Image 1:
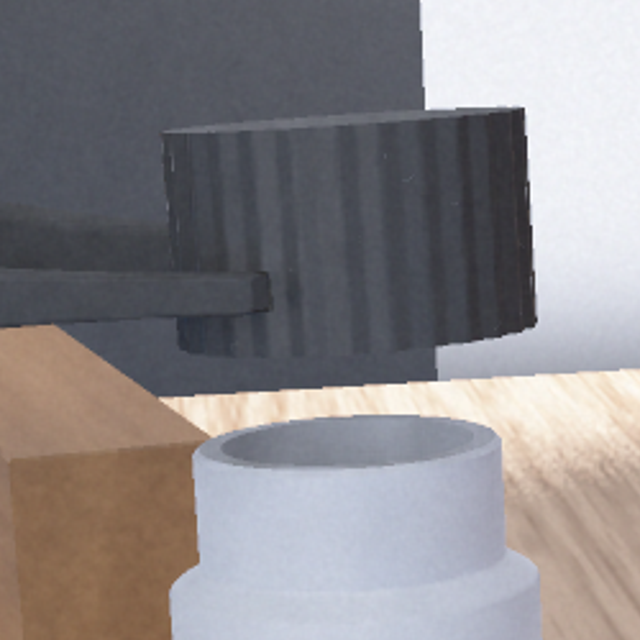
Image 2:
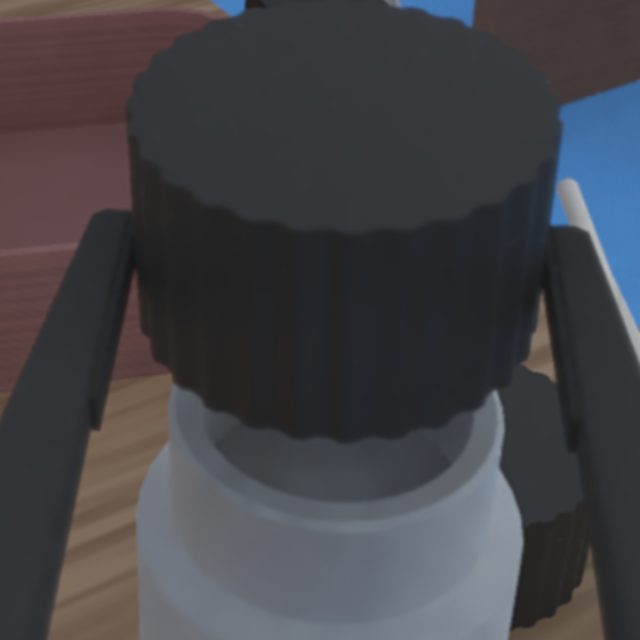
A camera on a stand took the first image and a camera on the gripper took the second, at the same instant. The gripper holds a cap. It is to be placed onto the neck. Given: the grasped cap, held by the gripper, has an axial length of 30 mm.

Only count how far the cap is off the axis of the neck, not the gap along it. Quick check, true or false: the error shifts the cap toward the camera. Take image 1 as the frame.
True

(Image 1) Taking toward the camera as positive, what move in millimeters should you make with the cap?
-1 mm

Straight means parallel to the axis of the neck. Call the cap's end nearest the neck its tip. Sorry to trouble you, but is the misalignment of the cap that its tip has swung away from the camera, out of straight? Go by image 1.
No

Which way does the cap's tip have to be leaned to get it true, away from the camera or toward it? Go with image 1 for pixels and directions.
Away

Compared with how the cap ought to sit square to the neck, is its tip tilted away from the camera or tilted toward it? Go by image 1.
Toward it

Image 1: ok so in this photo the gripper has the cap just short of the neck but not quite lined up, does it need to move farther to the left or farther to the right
farther to the left

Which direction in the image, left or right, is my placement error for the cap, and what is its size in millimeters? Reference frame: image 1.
Right, 2 mm
